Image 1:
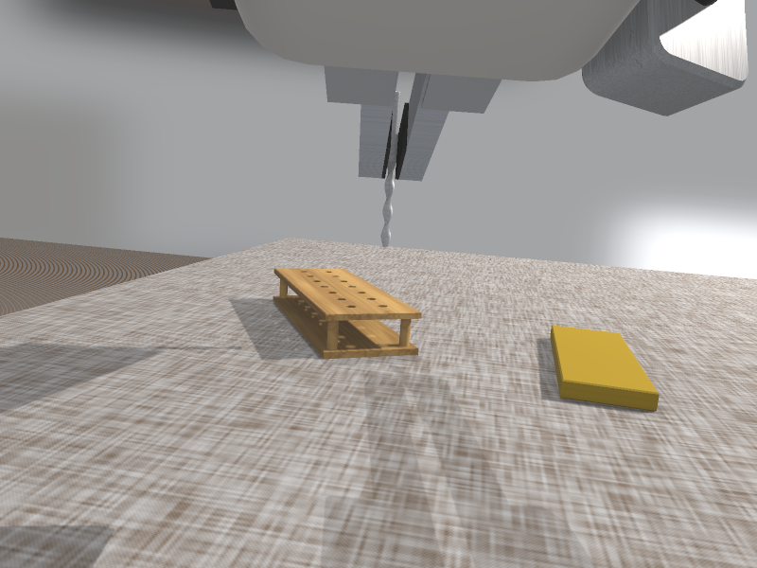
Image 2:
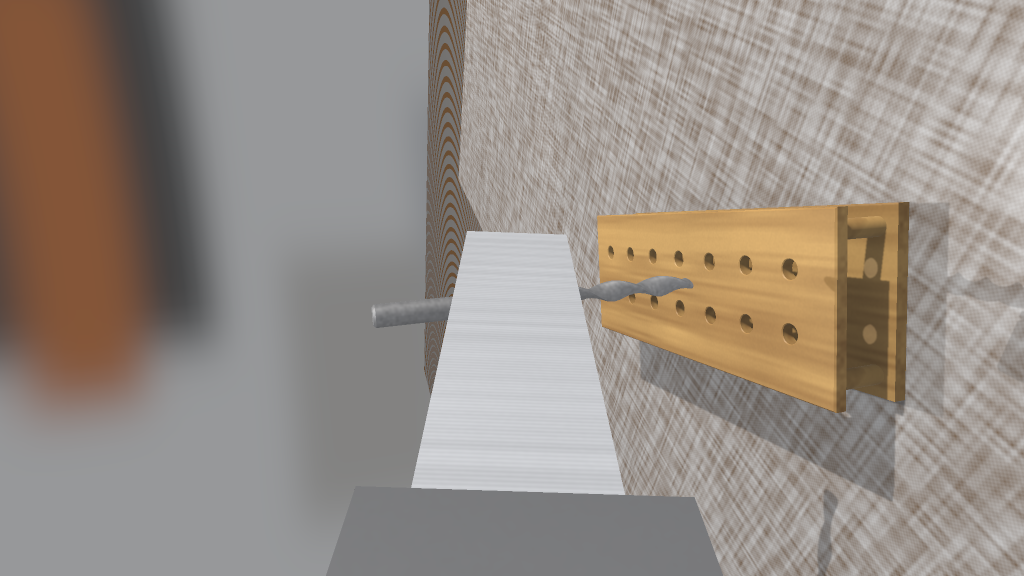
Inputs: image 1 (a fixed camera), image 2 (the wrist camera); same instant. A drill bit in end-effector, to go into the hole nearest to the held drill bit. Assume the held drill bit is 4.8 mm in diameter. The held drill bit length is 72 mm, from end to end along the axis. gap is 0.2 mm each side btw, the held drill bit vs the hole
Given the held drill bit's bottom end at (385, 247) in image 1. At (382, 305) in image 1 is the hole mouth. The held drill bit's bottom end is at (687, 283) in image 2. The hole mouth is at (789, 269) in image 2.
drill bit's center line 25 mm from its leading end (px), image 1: (388, 194)
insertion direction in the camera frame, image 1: [-0.07, 0.98, 0.18]
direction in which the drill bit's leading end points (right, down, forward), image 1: [-0.07, 0.98, 0.18]
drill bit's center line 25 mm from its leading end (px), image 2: (589, 293)
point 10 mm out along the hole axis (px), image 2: (755, 273)
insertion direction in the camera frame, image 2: [0.95, -0.09, 0.29]
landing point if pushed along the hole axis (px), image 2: (789, 272)
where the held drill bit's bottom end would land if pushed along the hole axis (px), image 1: (380, 306)

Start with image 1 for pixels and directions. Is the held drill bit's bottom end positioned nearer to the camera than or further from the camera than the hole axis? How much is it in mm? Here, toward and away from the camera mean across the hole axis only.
0 mm

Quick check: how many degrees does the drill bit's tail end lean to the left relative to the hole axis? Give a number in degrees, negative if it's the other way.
0

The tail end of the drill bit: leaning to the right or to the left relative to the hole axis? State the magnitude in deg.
0 degrees

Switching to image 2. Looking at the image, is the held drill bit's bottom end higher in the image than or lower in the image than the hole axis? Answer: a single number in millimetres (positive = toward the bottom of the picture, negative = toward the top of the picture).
1

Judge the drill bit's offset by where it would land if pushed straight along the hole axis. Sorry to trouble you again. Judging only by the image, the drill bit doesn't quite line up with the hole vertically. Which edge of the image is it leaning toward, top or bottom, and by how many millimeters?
Bottom, 1 mm
